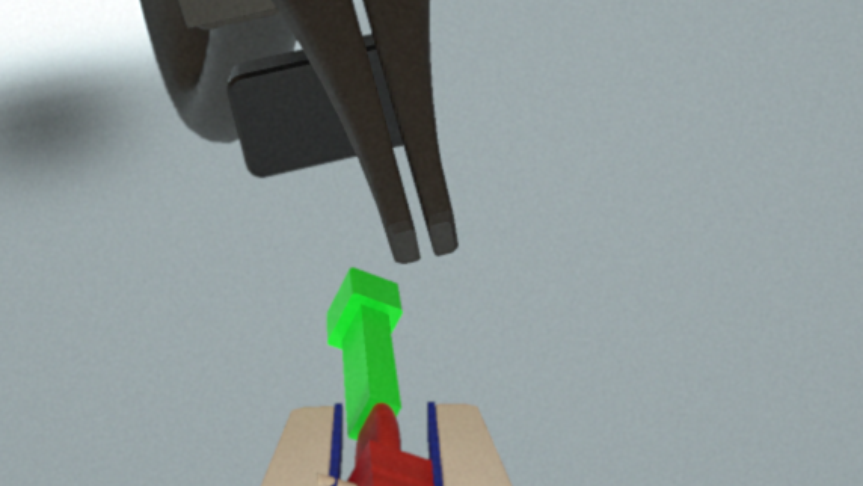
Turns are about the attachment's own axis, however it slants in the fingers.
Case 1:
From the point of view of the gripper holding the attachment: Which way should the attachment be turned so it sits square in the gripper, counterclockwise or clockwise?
Counterclockwise
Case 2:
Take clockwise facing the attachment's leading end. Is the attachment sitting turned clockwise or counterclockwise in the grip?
Counterclockwise
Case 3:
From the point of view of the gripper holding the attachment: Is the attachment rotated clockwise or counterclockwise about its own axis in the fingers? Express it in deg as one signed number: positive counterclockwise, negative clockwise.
-25.8
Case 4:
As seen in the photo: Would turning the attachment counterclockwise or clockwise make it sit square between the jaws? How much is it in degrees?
25.8° counterclockwise
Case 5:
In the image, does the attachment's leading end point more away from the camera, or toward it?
Away
